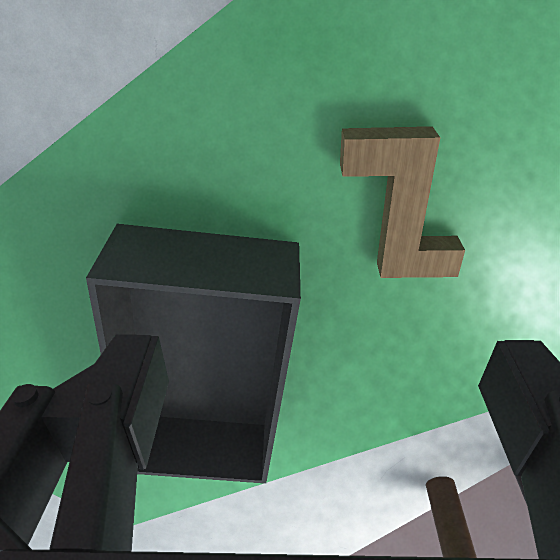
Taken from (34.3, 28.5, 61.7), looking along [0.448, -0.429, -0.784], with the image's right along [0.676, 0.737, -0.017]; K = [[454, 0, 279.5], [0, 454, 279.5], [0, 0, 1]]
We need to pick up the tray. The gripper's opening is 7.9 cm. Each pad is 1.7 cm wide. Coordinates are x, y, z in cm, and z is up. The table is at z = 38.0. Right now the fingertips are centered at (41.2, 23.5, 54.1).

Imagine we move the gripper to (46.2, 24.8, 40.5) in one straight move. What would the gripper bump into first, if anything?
Nothing

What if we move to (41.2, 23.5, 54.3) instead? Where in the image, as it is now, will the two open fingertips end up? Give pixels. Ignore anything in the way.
(162, 364) and (489, 369)

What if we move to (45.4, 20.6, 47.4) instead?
(233, 320) and (416, 323)

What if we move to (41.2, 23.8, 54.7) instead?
(167, 371) and (507, 376)

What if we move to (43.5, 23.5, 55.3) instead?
(226, 440) and (545, 445)

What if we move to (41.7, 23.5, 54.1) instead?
(180, 369) and (496, 373)

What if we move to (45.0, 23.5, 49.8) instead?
(273, 320) and (495, 323)

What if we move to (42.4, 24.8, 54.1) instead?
(234, 360) and (557, 364)

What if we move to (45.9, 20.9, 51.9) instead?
(235, 411) and (458, 415)
